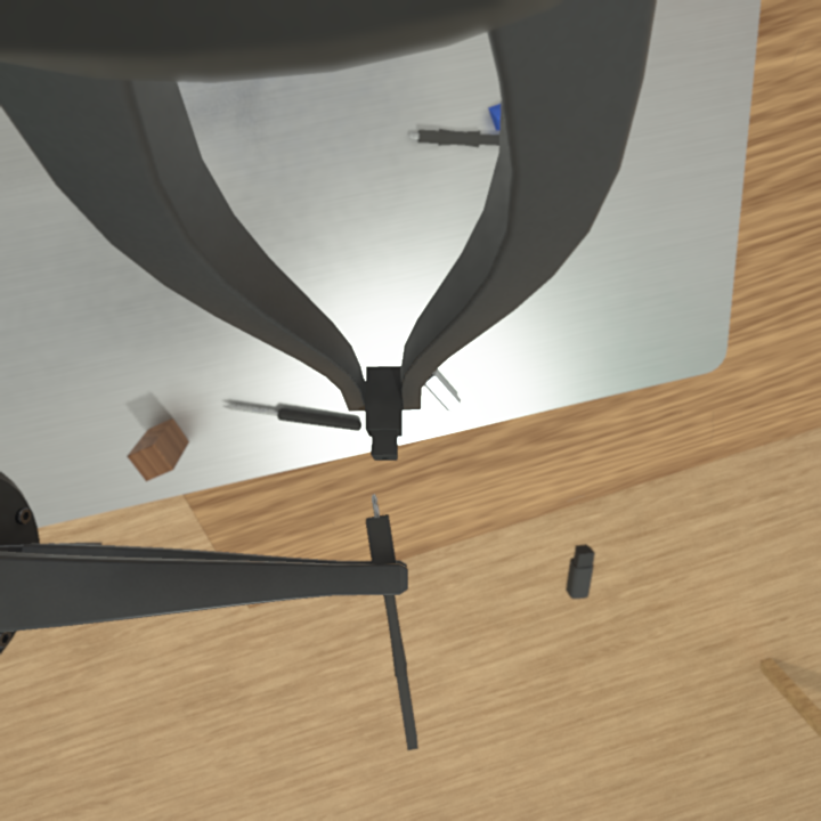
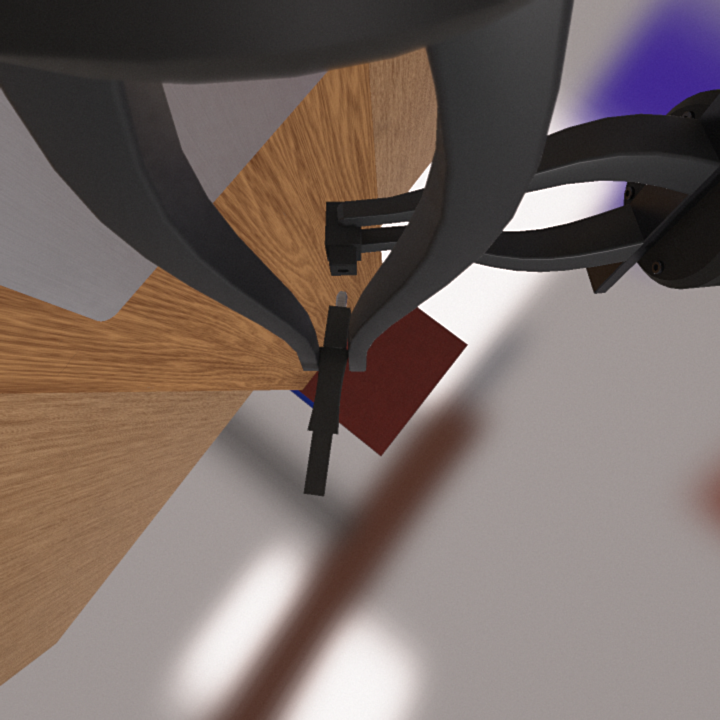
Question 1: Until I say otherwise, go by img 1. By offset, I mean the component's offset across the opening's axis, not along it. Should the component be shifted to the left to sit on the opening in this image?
No
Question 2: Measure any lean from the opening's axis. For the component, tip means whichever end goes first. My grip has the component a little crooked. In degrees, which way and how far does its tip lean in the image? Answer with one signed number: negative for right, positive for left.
9.1°
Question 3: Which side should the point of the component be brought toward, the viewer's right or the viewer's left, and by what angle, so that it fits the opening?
The viewer's right, 9.1°
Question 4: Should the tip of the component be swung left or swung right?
It should be swung right.
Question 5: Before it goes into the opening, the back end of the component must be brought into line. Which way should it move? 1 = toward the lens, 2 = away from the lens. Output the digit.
1
